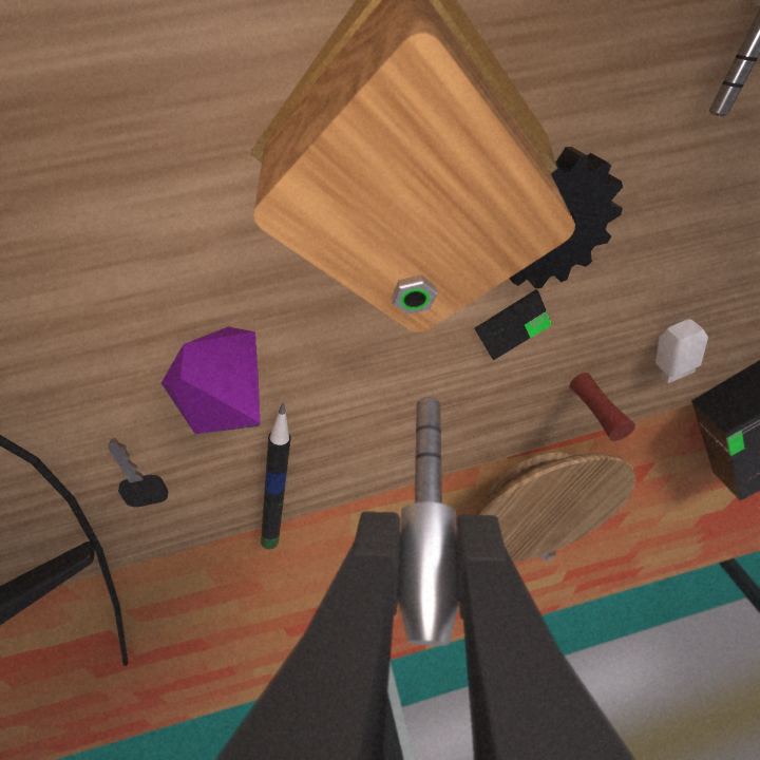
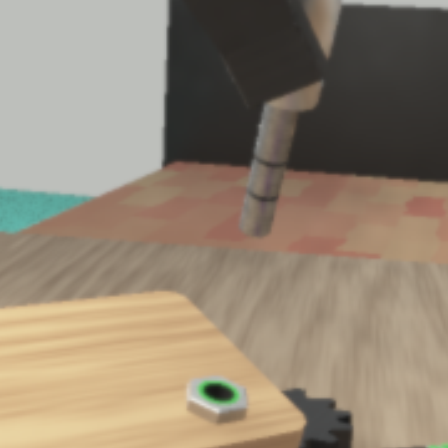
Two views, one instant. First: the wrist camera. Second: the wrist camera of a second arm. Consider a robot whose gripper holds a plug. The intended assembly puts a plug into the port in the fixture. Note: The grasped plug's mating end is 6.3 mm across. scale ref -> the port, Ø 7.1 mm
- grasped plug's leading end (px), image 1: [428, 401]
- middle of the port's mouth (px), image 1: [415, 299]
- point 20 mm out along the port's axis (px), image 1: [422, 348]
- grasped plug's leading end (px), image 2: [254, 232]
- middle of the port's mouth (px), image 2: [218, 392]
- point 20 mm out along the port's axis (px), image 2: [237, 311]
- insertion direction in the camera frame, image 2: [-0.20, 0.88, 0.43]
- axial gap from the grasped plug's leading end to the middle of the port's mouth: 38.3 mm
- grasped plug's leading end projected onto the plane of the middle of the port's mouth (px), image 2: [216, 393]
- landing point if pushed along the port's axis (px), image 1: [413, 298]
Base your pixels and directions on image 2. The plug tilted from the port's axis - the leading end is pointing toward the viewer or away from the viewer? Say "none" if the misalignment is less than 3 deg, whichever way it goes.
away
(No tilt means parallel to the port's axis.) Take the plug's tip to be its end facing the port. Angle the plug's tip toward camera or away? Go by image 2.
toward
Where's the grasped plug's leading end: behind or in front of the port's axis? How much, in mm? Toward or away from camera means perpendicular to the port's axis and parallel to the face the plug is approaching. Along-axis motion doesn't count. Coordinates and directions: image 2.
0.5 mm in front
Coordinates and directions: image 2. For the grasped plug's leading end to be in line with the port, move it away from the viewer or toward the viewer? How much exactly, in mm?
0.5 mm away
